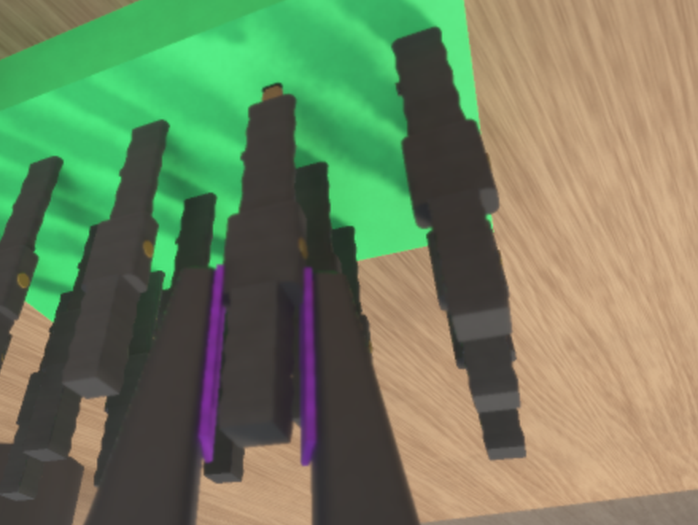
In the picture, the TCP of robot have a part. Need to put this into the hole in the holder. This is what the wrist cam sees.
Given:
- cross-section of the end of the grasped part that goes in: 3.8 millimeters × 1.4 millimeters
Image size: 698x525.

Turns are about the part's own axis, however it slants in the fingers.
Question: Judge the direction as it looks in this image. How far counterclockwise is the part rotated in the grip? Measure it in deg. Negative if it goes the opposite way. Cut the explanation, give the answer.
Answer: 22.6
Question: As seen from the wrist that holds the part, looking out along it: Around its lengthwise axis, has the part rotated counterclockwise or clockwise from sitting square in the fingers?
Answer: counterclockwise
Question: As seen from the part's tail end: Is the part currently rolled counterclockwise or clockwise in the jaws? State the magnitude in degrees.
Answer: counterclockwise, 22.6 degrees
